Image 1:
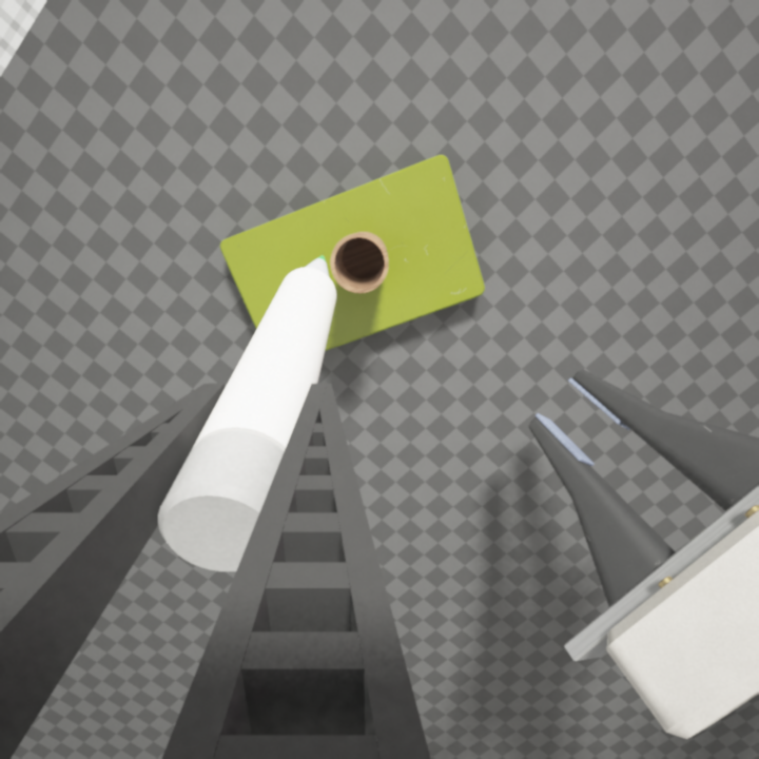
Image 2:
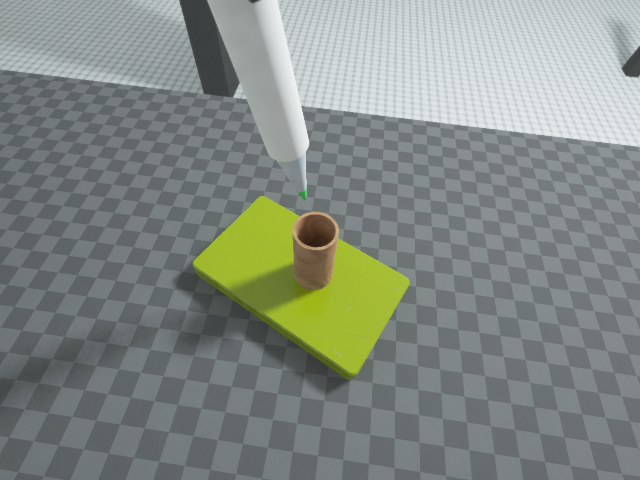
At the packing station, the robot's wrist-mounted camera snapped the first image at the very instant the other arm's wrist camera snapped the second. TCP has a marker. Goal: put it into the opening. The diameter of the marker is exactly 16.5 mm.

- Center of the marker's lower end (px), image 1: (322, 258)
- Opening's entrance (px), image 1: (359, 263)
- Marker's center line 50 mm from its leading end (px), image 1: (303, 308)
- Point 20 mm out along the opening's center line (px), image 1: (356, 267)
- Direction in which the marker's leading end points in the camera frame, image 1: [0.00, -0.51, 0.86]
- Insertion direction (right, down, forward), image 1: [0.01, -0.31, 0.95]
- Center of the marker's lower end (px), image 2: (304, 199)
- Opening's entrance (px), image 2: (315, 230)
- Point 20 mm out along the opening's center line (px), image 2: (317, 204)
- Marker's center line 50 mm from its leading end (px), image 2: (281, 124)
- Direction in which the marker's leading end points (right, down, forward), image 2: [0.13, 0.43, 0.89]
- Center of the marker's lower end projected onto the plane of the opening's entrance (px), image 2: (304, 210)
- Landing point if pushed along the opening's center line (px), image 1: (325, 256)
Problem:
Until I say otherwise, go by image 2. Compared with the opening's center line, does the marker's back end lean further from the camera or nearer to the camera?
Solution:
Nearer
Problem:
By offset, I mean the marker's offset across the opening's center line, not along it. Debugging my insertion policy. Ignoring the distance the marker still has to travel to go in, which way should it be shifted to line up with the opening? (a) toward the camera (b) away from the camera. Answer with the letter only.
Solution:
a
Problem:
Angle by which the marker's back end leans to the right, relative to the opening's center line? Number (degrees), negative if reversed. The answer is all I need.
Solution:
-10
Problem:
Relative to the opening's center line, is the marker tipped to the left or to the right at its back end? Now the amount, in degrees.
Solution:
Left, 10 degrees
